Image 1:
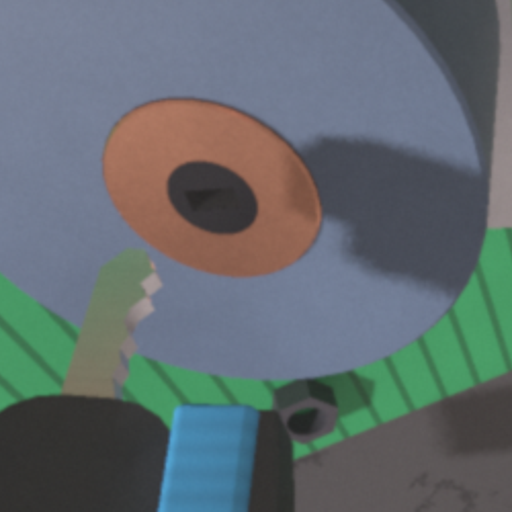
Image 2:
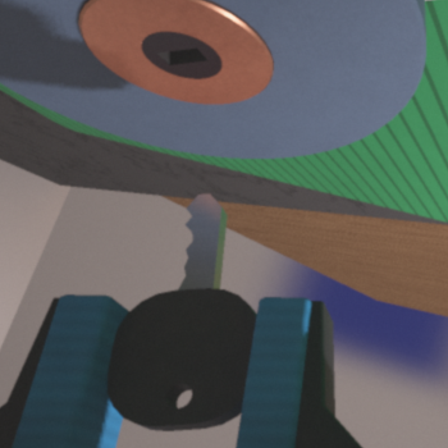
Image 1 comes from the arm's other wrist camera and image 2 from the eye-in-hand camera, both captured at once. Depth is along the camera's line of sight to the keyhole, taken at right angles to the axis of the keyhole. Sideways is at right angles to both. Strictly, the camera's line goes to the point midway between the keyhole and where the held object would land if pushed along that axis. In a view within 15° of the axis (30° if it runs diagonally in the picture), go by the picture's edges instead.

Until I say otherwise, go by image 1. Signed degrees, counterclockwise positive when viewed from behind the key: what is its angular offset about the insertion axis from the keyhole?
-9
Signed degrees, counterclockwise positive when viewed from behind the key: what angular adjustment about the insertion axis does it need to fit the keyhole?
+9
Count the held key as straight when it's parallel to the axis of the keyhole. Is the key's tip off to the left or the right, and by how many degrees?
The left, 5°
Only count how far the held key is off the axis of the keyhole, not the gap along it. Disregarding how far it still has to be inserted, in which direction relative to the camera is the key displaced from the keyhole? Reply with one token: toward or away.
toward
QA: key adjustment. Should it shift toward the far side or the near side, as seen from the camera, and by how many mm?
Far side, 7.5 mm
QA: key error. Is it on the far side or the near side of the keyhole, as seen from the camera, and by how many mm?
Near side, 7.5 mm
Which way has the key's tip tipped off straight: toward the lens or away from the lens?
Toward the lens, by 12°.
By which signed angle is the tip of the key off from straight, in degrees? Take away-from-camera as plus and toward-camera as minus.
-12°
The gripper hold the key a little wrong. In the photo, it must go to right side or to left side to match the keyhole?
Right side
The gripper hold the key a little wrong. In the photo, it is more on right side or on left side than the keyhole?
Left side
